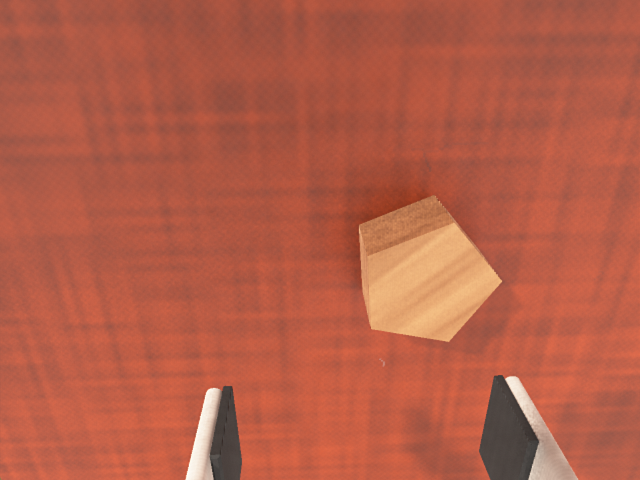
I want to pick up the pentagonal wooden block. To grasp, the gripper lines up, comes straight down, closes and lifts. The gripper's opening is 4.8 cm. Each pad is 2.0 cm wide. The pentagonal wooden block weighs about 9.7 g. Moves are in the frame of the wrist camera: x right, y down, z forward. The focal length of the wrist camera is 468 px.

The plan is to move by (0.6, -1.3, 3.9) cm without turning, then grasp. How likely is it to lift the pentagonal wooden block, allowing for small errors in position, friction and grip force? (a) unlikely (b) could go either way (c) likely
a

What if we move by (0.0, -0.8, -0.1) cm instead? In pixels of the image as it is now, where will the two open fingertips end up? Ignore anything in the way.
(236, 382) and (487, 372)

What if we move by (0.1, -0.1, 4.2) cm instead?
(266, 360) and (434, 354)
